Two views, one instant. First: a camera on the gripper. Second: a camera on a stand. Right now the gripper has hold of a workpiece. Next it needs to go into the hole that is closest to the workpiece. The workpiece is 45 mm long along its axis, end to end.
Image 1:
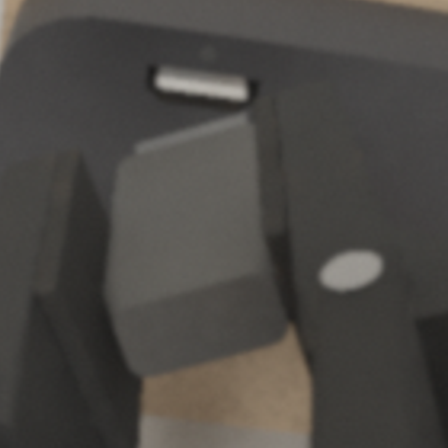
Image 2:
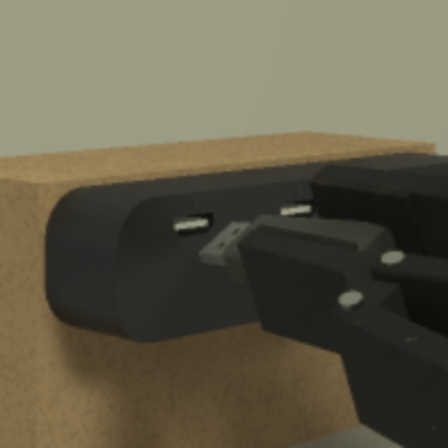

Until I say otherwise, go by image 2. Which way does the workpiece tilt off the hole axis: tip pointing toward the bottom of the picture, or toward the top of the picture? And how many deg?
3° down
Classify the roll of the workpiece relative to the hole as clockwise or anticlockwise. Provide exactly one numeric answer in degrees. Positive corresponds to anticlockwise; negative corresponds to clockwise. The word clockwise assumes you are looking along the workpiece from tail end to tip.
+26
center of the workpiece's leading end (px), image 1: (196, 144)
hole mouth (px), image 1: (201, 90)
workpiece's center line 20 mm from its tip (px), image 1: (198, 213)
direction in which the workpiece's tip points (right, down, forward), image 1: [-0.02, -0.45, 0.89]
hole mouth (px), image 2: (193, 224)
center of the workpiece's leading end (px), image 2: (217, 245)
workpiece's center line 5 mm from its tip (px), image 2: (234, 246)
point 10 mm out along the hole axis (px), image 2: (225, 229)
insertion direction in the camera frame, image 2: [-0.65, 0.00, 0.76]
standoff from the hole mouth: 8 mm
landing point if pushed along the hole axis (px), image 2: (193, 241)
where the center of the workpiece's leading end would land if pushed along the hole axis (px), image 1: (196, 118)
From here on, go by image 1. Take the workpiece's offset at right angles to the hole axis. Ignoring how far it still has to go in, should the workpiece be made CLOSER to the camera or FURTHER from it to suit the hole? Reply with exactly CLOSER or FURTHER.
CLOSER
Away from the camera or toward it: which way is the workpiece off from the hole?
away
